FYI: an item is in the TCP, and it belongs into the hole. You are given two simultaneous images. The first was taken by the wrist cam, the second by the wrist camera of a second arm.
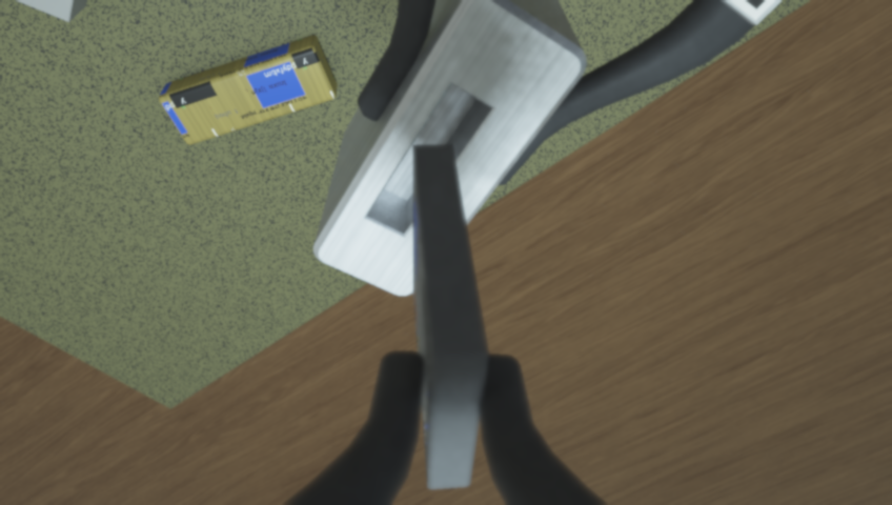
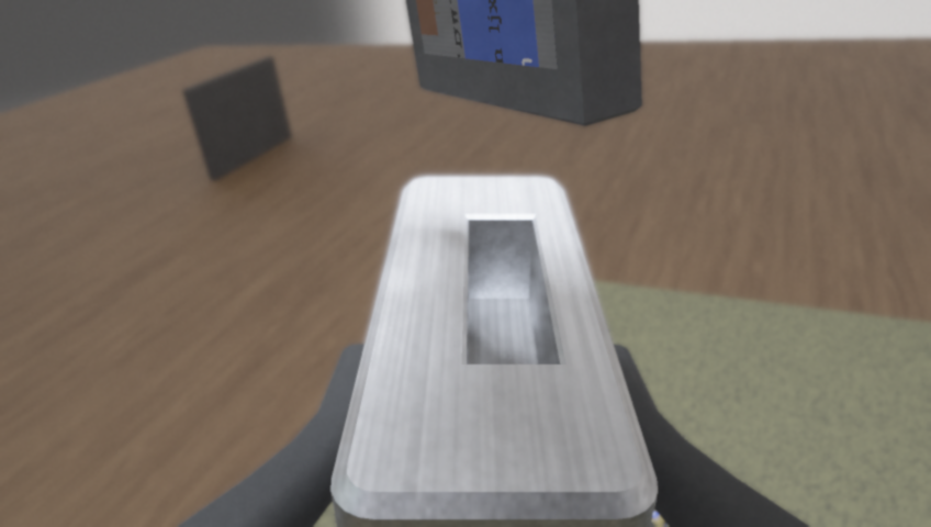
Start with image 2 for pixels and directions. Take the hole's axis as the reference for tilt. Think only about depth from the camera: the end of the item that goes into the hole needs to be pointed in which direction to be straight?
Away from the camera
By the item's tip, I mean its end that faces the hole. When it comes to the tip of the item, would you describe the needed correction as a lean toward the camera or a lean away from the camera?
Away
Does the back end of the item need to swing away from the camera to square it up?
No
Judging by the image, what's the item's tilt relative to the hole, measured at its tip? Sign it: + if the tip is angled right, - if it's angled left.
8°
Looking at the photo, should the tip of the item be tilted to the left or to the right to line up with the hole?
To the left.
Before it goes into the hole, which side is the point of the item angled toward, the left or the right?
It's angled toward the right.
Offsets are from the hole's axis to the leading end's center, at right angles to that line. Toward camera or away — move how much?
2.8 mm away from the camera.
